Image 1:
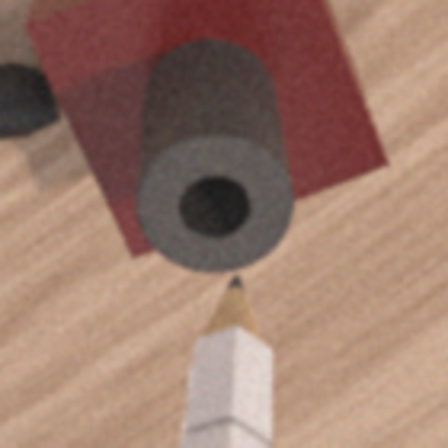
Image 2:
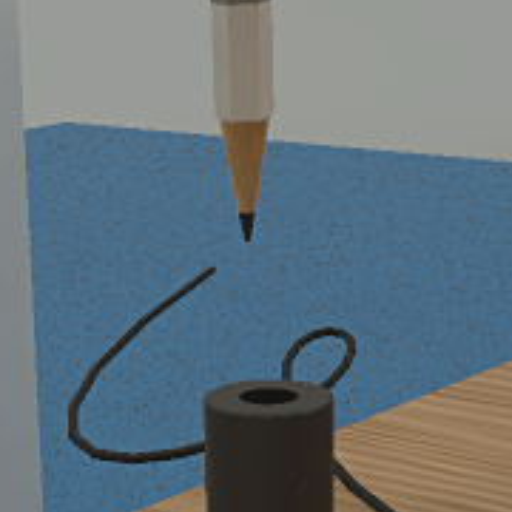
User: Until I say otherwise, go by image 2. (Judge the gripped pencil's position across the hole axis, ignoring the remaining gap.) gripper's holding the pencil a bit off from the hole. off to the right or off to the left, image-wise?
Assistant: to the left
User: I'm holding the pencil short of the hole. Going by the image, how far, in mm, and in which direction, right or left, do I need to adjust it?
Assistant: 3 mm, right
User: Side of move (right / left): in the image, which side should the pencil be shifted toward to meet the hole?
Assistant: Right
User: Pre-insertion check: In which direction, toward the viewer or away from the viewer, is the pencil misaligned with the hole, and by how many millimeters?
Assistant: Away from the viewer, 1 mm
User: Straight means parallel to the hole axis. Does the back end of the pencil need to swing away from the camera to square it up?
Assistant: Yes
